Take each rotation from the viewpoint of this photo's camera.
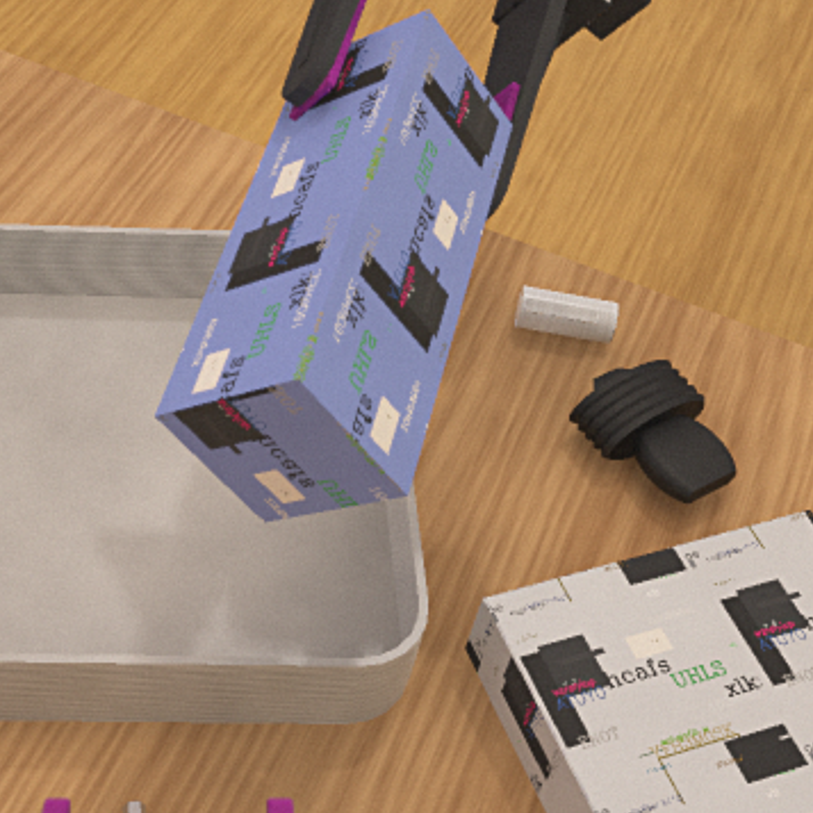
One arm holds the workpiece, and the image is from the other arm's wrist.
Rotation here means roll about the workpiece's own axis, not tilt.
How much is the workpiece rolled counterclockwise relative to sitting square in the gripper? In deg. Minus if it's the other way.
-17
